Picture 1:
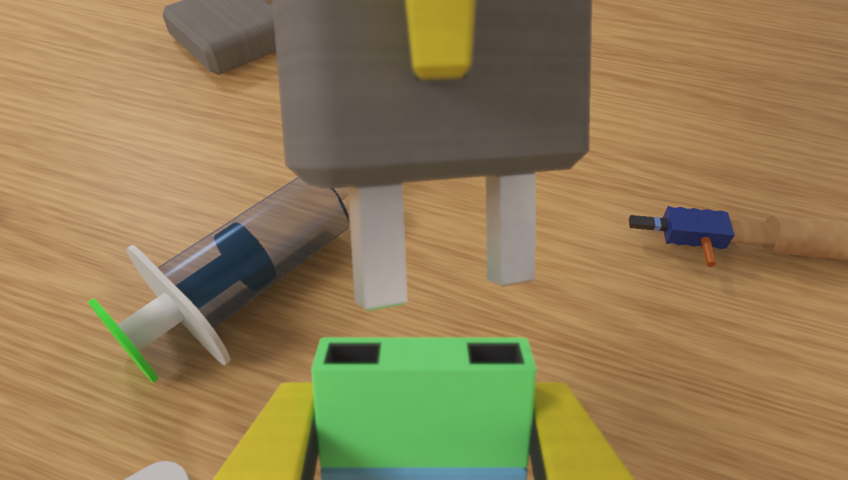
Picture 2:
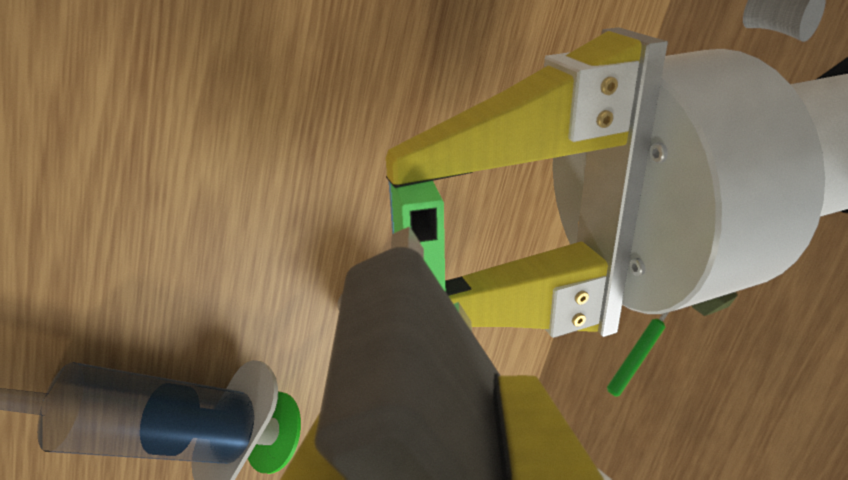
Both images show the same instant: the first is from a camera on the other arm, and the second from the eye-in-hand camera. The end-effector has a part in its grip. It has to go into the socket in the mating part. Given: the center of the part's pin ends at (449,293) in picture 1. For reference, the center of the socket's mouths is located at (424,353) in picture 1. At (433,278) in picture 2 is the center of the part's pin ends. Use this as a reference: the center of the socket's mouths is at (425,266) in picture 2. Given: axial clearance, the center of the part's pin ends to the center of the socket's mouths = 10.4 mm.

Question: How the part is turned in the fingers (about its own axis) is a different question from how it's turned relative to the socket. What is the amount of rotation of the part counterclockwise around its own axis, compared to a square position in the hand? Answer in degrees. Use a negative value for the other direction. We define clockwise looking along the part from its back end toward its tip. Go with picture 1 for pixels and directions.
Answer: 27
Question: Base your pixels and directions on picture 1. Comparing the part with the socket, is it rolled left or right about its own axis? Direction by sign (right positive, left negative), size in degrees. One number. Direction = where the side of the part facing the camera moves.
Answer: 27
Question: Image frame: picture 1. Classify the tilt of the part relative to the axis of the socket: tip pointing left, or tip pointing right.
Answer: Right
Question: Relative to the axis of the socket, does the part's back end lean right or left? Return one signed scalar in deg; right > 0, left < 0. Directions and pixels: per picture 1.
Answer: -2
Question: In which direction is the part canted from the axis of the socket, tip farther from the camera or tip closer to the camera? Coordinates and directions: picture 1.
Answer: Closer
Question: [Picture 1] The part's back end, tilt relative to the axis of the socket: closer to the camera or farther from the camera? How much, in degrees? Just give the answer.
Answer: Farther, 11°
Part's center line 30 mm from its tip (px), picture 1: (444,85)
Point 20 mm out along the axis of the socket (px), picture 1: (424,233)
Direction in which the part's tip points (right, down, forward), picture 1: [0.03, 0.98, 0.19]
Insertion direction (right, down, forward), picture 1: [0.00, 0.93, 0.38]
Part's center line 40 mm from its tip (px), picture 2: (436,431)
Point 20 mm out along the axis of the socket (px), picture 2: (444,320)
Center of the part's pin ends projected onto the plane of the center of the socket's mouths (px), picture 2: (424,253)
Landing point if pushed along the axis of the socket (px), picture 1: (448,352)
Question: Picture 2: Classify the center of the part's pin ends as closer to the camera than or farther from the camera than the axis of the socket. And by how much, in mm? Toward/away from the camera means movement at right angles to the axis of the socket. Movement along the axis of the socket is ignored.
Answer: Closer, 3.7 mm
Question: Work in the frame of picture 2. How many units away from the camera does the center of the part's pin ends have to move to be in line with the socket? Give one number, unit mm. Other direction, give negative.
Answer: 3.7
